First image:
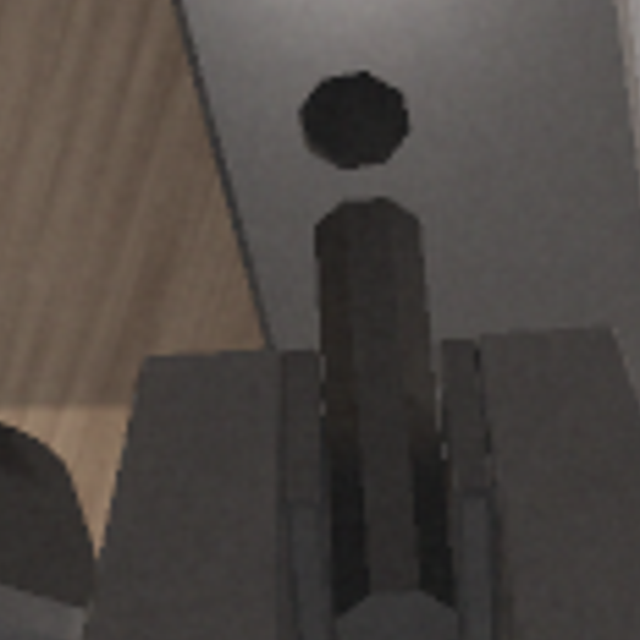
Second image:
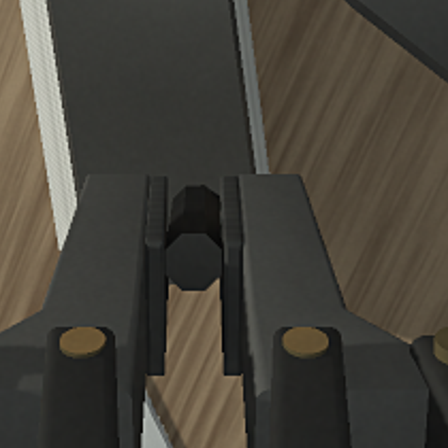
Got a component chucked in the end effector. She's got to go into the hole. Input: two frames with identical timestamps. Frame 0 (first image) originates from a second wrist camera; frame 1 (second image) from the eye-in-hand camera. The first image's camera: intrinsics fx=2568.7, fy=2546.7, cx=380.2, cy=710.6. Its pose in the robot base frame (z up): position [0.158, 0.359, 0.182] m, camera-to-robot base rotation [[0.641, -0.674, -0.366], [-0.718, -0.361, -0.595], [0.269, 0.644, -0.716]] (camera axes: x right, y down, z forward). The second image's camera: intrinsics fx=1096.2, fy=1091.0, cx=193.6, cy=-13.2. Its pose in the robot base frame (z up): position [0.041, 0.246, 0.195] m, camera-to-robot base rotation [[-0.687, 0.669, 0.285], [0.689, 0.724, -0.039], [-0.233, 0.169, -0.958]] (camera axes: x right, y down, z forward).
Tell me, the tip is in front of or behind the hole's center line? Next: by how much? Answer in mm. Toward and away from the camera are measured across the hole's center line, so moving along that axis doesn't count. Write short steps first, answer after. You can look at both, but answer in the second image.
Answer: The second image: tip at (195,208), hole at (198,207)
The first image: tip at (368,238), hole at (354,121)
Let g be the gap along the axis, d the offset away from the second image's camera, and s the offset to the right in the second image
s ≈ -0.4 mm
In the second image it looks 0.2 mm out along the axis: 0.34 g + 0.94 d = 0.2
In the first image it looks 8.0 mm out along the axis: 0.52 g - 0.85 d + 0.01 s = 8.0
Solving: g = 9.9 mm, d = -3.4 mm
So: In front, 3.4 mm
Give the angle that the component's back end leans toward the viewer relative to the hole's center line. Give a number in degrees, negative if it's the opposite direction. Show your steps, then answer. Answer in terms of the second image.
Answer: If it were straight, the component would be seen about 20° from end-on
It's seen about 11° from end-on
Its back end leans 20 - 11 = 9° toward the viewer, so its tip points away from the viewer
So: 9
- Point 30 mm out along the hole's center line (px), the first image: (369,375)
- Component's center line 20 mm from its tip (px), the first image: (384,449)
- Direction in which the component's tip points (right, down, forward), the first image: [-0.05, -0.80, 0.60]
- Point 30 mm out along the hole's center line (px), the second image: (198,279)
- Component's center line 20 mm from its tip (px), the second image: (194,236)
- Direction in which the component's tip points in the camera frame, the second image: [0.01, 0.01, 1.00]
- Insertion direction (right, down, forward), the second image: [0.00, -0.14, 0.99]
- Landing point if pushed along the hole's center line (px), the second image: (195,188)
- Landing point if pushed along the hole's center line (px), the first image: (363,161)
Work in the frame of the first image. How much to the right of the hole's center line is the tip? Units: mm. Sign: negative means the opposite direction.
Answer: 0.5
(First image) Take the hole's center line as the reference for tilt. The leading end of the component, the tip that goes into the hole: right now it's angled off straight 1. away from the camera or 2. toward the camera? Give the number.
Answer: 2
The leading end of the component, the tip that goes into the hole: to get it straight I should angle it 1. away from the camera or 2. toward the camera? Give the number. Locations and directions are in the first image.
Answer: 1
